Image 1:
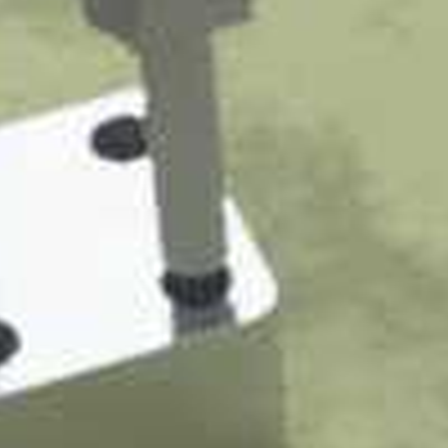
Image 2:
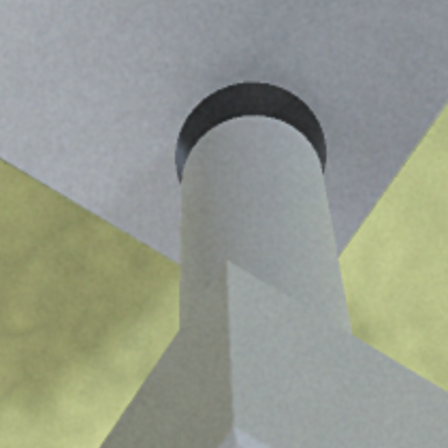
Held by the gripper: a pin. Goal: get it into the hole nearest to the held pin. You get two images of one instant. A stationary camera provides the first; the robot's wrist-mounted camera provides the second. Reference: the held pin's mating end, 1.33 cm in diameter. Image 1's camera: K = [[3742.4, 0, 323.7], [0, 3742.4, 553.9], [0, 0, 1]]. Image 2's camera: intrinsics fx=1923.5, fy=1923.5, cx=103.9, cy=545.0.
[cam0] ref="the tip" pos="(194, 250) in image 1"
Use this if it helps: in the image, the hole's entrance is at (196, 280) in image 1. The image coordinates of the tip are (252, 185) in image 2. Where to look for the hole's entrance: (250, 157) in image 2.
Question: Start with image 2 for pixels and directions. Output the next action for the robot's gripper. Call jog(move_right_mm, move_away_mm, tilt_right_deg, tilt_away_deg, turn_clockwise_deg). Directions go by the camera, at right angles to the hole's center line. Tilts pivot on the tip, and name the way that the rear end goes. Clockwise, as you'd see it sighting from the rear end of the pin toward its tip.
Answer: jog(0.1, -0.2, 0, 0, 0)
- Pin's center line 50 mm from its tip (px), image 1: (175, 46)
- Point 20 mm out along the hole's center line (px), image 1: (189, 203)
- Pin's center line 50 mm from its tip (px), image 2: (270, 409)
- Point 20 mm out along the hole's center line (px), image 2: (256, 226)
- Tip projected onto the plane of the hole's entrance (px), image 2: (250, 159)
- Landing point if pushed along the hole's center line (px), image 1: (197, 281)
